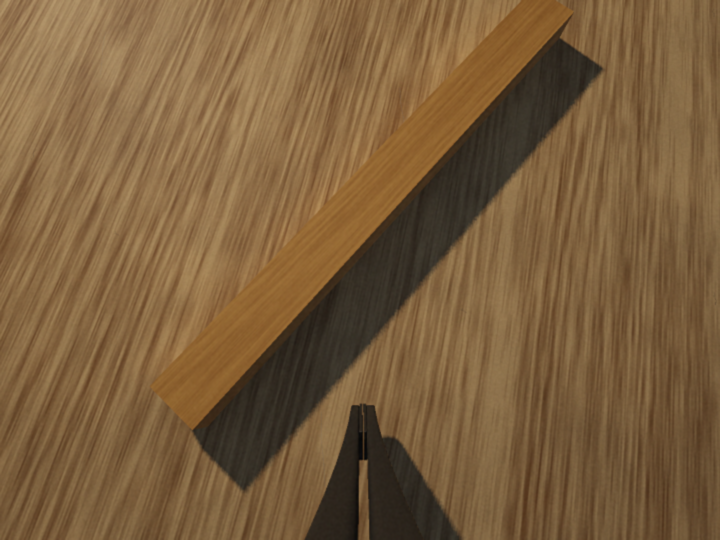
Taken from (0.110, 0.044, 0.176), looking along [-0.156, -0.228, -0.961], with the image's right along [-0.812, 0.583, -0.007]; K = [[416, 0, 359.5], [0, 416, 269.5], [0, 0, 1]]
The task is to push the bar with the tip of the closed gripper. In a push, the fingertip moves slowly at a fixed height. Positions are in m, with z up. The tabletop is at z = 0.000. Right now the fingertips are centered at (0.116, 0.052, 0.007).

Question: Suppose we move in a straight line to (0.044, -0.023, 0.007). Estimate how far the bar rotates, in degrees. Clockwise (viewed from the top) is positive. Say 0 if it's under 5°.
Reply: 0
